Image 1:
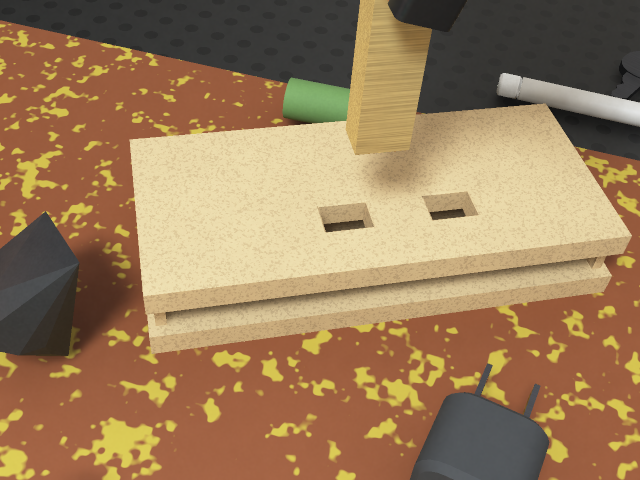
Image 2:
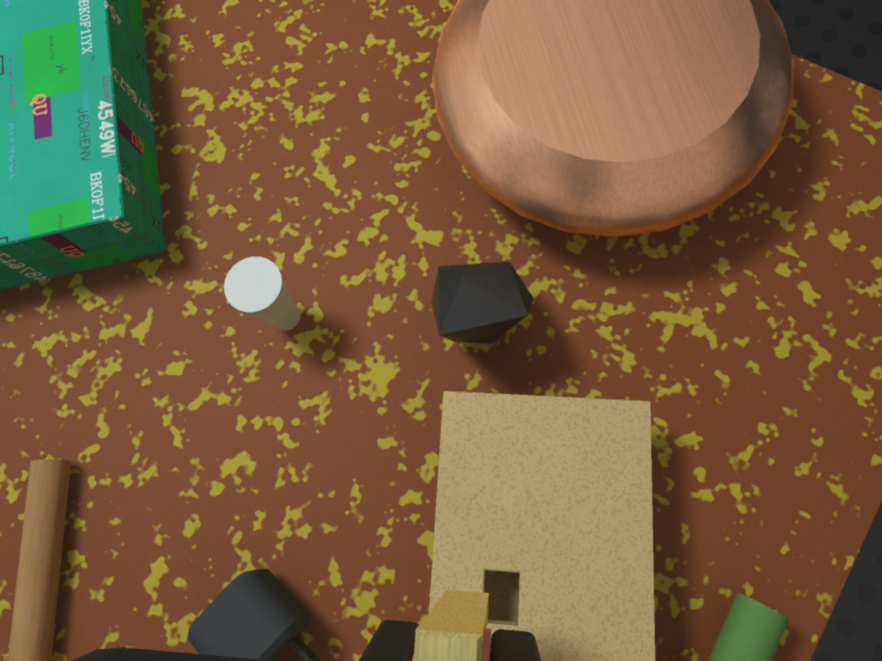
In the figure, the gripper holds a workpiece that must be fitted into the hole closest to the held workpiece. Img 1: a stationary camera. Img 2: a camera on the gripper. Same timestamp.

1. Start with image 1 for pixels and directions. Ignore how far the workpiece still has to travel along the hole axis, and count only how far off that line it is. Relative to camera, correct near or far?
Far

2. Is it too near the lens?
Yes

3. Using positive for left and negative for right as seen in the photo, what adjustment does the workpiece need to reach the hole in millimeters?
+5 mm
